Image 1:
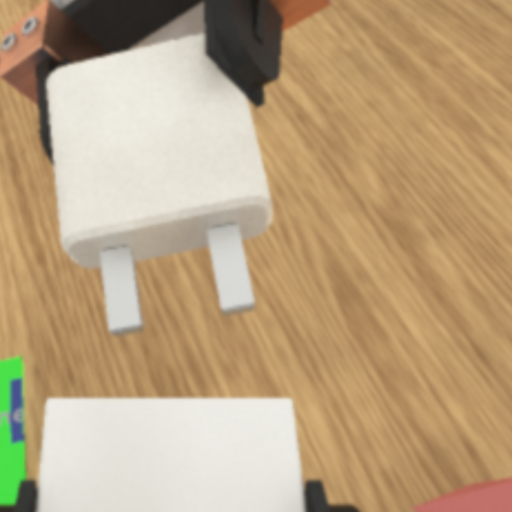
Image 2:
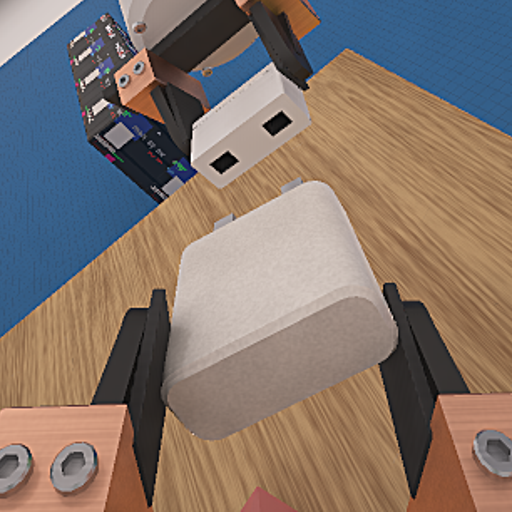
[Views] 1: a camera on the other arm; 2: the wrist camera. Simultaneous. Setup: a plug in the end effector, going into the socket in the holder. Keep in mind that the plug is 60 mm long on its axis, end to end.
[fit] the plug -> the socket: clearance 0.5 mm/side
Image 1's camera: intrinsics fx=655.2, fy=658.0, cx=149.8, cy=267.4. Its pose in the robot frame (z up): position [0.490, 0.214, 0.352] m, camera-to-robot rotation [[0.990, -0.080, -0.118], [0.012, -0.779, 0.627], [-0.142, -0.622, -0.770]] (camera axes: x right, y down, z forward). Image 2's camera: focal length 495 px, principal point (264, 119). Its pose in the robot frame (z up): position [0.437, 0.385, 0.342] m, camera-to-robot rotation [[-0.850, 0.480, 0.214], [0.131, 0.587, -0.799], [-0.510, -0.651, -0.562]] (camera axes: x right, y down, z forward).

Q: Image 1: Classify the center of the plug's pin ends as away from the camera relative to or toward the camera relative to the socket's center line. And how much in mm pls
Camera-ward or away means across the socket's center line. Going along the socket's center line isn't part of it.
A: 6.1 mm away
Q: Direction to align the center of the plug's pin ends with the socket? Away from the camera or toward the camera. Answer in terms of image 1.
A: toward
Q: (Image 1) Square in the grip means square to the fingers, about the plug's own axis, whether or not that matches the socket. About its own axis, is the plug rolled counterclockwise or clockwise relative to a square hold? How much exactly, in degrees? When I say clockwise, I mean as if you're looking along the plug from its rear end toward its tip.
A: 29° counterclockwise
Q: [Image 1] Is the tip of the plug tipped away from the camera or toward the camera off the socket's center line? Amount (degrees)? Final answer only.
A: 12° away
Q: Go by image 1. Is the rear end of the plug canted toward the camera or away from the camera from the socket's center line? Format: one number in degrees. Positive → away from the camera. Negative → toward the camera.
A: -12
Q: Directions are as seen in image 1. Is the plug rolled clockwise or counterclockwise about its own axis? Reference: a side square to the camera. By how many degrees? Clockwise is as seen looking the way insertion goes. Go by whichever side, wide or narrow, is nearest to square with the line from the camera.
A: 5° clockwise
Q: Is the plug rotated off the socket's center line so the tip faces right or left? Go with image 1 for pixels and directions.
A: right
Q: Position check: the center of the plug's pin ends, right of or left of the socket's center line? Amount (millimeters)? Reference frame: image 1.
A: 3.0 mm right
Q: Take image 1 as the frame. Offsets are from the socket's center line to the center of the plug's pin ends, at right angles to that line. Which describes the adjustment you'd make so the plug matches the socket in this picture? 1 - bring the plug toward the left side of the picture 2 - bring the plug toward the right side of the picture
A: 1
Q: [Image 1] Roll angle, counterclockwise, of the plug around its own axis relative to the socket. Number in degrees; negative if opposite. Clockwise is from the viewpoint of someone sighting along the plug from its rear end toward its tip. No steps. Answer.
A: -11
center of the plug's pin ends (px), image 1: (182, 322)
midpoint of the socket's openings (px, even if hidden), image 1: (168, 416)
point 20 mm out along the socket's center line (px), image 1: (166, 312)
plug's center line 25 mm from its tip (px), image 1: (163, 207)
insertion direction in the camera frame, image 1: [0.00, 0.83, -0.56]
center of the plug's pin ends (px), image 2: (259, 204)
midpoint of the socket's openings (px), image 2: (250, 143)
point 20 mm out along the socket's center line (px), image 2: (254, 184)
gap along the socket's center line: 21.3 mm
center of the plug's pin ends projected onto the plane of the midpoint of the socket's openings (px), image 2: (254, 160)
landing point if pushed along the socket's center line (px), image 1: (185, 428)
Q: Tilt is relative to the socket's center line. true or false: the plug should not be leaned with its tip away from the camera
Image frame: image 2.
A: true
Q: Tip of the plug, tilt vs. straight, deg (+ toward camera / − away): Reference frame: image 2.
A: -14°
